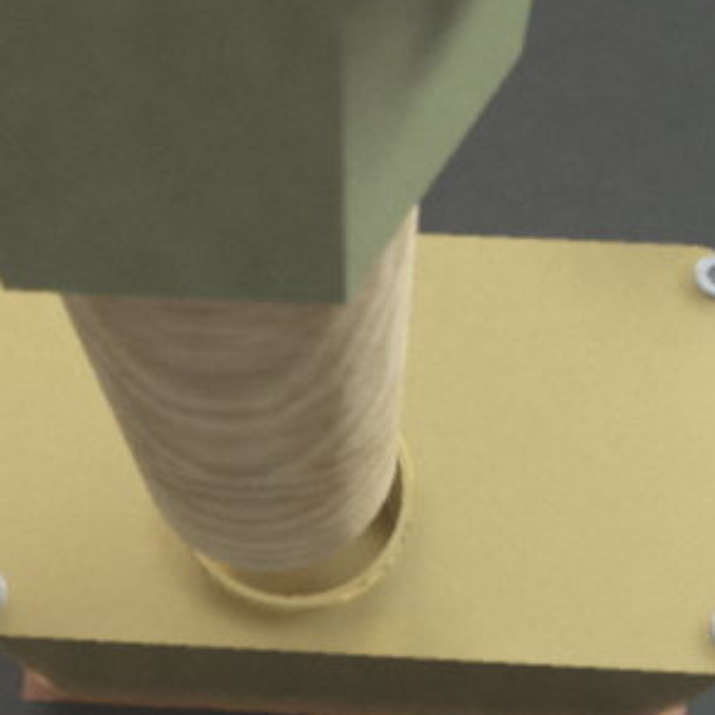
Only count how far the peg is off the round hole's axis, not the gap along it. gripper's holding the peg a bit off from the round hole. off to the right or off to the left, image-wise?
to the left

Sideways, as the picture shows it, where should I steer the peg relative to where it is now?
Further right

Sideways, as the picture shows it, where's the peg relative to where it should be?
Too far left

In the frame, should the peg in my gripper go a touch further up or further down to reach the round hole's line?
up

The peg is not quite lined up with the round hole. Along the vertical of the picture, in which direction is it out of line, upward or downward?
Downward
